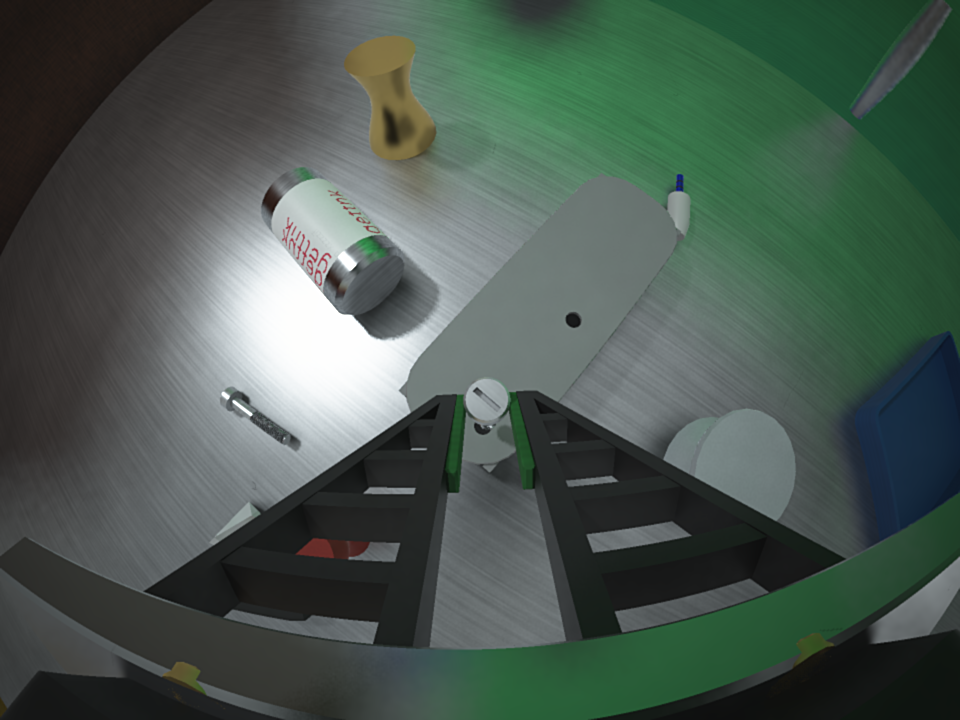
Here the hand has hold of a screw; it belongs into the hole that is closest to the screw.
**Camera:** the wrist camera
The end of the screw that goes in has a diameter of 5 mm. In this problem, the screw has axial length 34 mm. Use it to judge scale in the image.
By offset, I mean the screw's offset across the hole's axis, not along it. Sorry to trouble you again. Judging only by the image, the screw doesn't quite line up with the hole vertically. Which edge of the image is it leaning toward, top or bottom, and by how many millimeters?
Top, 0.8 mm
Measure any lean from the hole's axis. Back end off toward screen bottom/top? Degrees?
Toward screen top, 4°
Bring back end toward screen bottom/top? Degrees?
Toward screen bottom, 4°
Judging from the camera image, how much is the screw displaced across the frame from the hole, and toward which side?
1.6 mm toward the right
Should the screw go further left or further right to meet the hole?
left
